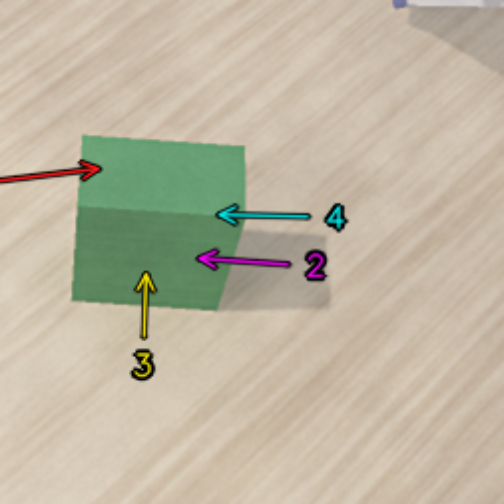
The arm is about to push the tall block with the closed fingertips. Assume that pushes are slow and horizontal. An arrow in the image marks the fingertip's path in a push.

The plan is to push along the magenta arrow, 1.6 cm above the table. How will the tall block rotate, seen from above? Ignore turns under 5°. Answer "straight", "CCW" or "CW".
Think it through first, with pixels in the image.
The push goes from (288, 264) to (199, 258).
In the image, it goes mostly left.
The center of mass is at (153, 227). Projected to the push's height, it's at (148, 254).
The push's line passes through the center of mass.
Pushing left, through the center of mass, slides it with almost no turn.
Answer: straight
